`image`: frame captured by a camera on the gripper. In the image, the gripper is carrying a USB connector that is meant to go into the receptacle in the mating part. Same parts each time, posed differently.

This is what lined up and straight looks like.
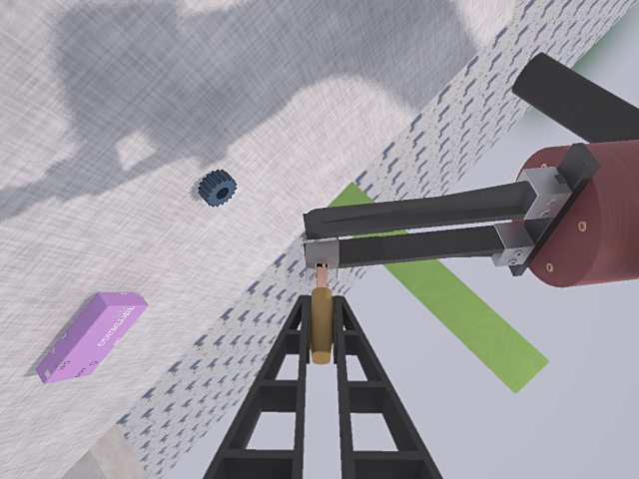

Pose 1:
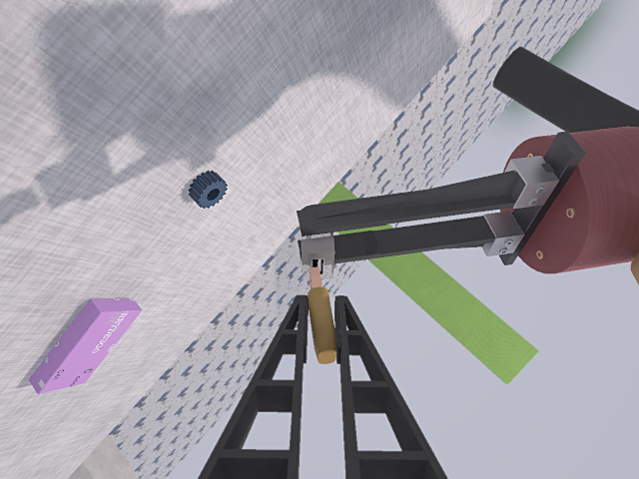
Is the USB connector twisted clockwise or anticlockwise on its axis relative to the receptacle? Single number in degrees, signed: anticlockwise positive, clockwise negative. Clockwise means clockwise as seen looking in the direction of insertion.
0.0
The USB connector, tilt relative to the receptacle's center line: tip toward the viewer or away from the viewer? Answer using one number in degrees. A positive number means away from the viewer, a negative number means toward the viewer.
+0.1
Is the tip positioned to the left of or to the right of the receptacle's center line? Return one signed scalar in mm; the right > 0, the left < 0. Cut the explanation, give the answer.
-1.8
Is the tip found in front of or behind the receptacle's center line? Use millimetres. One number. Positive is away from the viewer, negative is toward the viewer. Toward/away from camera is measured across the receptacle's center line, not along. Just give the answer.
+0.1
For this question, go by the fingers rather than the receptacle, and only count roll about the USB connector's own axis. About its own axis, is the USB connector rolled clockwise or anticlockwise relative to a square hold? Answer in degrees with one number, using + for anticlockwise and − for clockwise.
0.0
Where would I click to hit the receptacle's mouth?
x=317, y=266
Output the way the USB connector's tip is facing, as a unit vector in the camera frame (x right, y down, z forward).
[-0.14, -0.78, 0.61]

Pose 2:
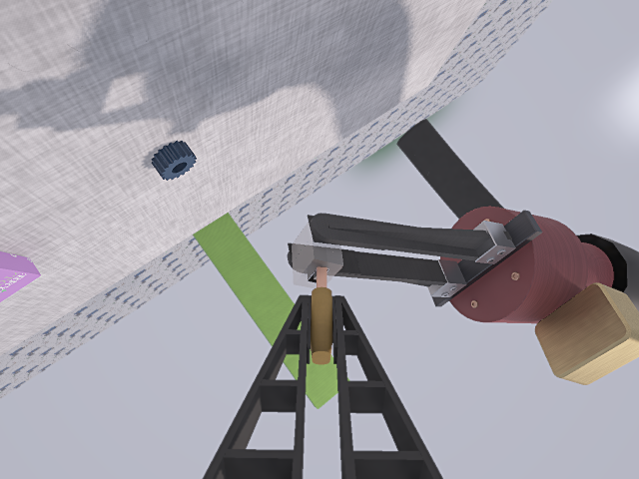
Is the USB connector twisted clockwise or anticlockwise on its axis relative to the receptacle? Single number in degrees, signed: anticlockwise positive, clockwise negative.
+25.6
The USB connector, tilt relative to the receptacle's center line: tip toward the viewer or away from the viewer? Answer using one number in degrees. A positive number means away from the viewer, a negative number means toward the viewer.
-0.1
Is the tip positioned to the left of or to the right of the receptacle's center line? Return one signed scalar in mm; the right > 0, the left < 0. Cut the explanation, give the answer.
+1.8
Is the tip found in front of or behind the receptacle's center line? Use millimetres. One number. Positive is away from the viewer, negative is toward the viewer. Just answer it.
-1.4
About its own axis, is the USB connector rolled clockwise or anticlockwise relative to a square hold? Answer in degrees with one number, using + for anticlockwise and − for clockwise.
0.0
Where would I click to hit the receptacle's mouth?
x=317, y=275
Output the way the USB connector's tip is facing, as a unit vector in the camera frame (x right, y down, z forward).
[0.01, -0.79, 0.61]

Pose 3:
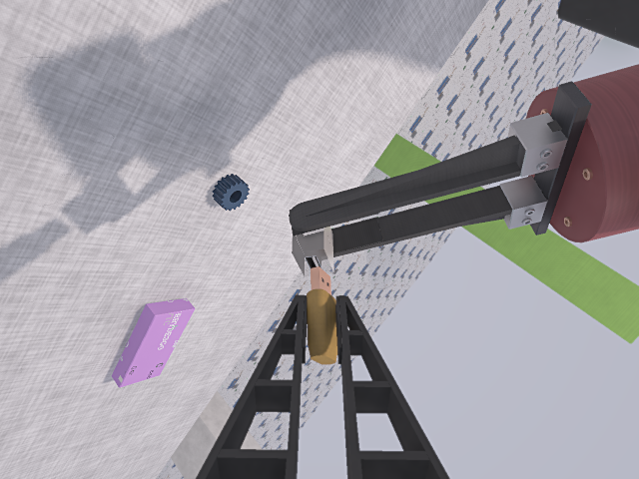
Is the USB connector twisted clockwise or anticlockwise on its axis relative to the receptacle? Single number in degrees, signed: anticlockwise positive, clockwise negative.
+14.8
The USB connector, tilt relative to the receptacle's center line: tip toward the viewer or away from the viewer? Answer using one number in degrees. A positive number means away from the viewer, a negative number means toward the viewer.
-2.1
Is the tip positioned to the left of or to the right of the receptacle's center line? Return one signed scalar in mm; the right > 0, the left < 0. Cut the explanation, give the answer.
+3.3
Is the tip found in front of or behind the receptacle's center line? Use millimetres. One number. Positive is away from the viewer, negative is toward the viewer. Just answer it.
-2.2
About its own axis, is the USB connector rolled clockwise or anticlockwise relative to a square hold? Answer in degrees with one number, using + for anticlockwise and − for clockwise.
+28.9
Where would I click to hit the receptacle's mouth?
x=313, y=263
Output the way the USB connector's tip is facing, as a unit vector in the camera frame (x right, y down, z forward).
[-0.03, -0.85, 0.53]

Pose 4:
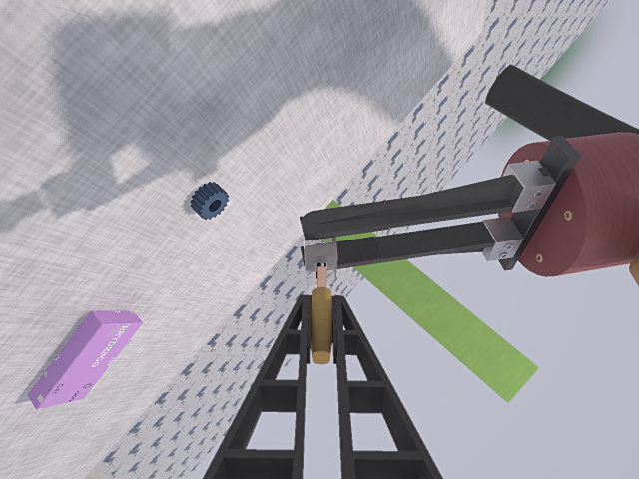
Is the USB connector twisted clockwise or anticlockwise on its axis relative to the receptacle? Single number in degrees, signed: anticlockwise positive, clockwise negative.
0.0
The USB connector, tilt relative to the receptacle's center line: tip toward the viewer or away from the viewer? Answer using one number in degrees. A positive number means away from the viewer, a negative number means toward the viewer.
-2.7
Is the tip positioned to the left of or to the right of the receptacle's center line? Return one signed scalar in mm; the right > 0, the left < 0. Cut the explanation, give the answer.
+0.2
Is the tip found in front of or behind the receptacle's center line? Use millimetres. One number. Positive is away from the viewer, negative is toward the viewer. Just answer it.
-2.4
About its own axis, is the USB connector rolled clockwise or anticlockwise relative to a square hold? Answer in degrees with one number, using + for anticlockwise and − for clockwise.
0.0
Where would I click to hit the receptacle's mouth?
x=321, y=271
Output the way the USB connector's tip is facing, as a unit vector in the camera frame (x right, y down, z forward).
[0.01, -0.79, 0.61]

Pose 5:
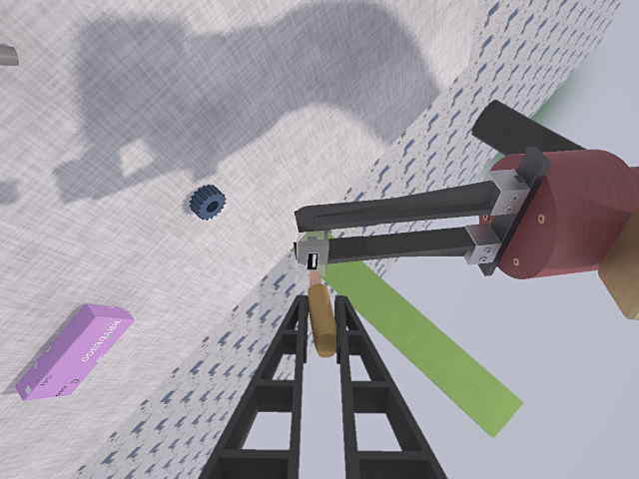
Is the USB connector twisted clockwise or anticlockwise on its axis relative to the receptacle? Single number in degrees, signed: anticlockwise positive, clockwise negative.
+2.6
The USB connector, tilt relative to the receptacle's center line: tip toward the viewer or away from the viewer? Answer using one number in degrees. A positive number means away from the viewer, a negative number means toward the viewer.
+11.3
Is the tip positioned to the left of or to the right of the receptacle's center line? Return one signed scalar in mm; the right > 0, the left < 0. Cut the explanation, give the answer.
+0.4
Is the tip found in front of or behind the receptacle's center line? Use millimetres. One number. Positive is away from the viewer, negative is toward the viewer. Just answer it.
-4.2
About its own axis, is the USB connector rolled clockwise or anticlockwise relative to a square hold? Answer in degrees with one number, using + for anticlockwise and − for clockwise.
+1.3
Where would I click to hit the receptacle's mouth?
x=312, y=261
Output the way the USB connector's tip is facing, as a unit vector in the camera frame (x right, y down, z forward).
[-0.13, -0.55, 0.82]

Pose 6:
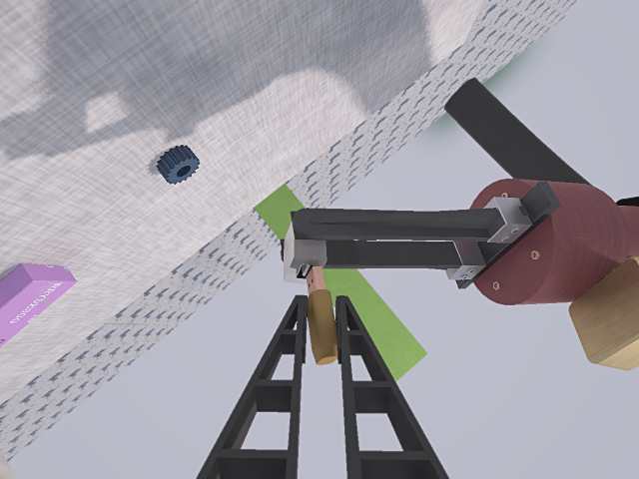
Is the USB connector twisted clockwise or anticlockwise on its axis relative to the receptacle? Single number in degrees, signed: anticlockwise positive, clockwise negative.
+0.3
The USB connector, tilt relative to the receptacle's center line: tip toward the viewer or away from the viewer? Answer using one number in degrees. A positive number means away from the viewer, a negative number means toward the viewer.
-7.0
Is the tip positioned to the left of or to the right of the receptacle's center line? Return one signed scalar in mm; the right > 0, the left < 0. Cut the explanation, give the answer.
+4.3
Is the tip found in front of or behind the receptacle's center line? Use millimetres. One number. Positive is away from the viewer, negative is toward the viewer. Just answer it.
-1.4
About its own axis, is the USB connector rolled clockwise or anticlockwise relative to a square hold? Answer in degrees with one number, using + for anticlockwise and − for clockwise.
-15.2
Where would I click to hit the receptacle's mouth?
x=304, y=271
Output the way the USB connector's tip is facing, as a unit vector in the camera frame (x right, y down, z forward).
[-0.15, -0.87, 0.46]

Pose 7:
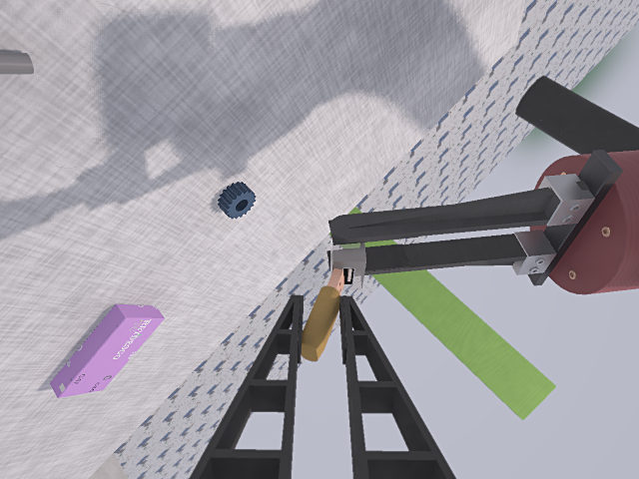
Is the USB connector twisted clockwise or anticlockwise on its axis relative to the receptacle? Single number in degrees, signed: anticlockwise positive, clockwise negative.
+5.2
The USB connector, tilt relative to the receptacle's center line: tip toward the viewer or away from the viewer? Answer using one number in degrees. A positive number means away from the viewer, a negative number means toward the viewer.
+1.8
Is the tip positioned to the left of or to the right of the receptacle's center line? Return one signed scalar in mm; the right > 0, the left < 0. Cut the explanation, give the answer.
-4.0
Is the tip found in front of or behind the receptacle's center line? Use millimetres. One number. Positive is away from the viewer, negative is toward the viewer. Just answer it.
-1.4
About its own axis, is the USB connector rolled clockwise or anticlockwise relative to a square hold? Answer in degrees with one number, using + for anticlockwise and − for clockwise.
+5.2
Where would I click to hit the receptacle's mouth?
x=347, y=276
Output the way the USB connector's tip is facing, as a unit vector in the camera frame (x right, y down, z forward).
[0.33, -0.70, 0.63]
